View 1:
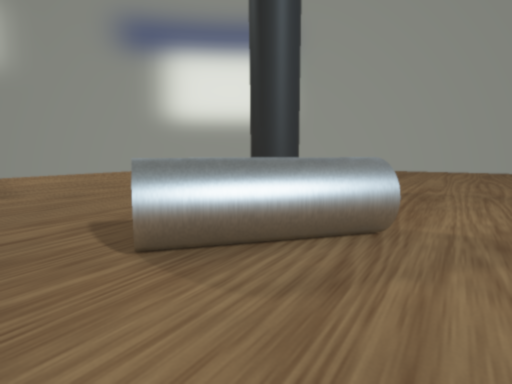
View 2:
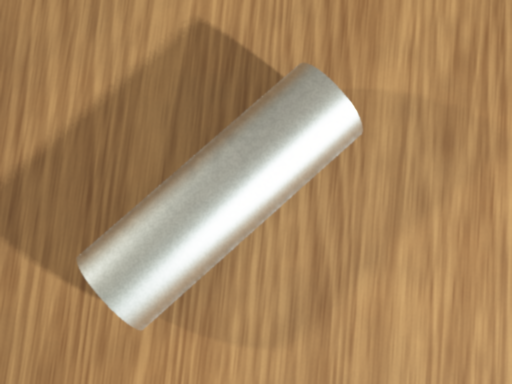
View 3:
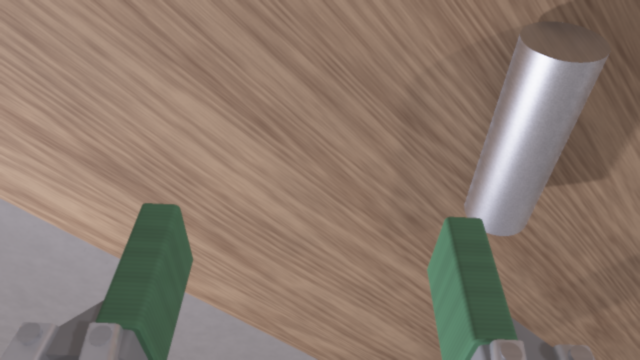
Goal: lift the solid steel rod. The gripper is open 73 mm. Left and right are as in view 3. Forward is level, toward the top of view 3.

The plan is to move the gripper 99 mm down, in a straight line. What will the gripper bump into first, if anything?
Nothing

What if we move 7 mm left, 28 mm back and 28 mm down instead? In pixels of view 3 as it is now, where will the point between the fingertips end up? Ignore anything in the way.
(298, 227)

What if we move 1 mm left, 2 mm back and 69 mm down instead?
(316, 105)

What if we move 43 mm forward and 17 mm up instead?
(306, 172)

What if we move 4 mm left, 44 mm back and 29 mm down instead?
(305, 250)
